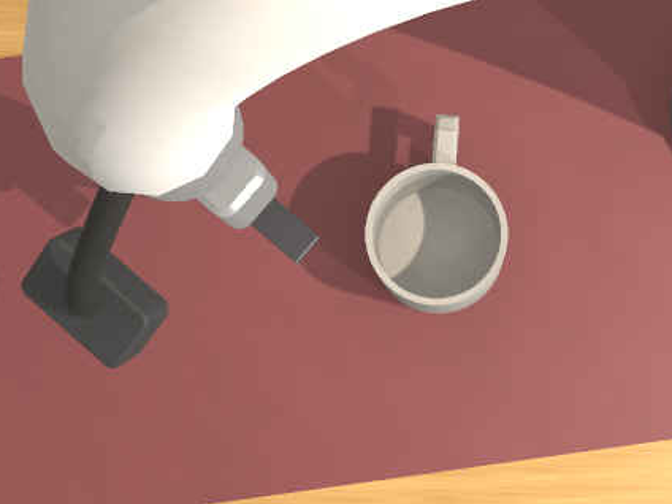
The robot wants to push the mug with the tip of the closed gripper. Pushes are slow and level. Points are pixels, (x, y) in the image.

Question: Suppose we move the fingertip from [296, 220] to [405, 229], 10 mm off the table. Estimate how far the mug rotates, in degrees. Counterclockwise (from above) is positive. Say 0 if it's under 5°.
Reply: 0
